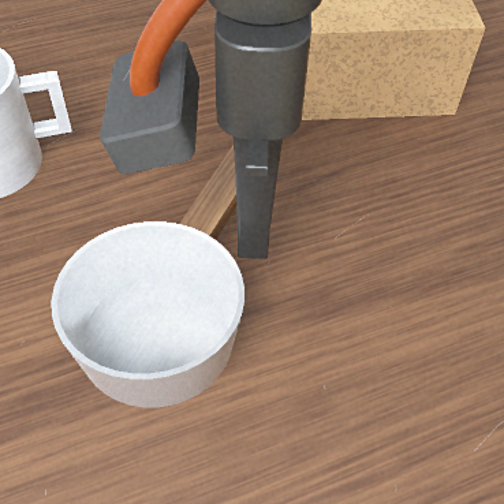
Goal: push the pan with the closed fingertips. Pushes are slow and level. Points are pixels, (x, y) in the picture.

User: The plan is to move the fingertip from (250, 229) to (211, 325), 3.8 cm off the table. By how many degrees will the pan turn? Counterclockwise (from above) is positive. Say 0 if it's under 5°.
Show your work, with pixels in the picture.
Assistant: In the picture, it goes mostly down.
The center of mass is at (160, 311). Projected to the push's height, it's at (157, 294).
The push's line passes right of the center of mass.
Pushing down, right of the center of mass, turns it clockwise.
Answer: -38
